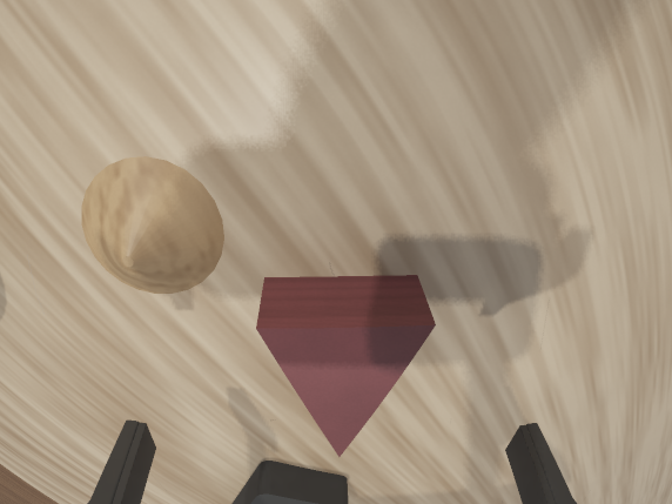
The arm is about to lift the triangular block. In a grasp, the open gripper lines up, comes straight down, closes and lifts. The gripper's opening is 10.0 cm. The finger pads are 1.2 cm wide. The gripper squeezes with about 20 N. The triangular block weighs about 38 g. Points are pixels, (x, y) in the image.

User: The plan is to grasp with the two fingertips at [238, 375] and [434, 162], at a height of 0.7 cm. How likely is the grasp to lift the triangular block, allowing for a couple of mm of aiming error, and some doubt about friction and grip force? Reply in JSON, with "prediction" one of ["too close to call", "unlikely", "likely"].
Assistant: {"prediction": "too close to call"}
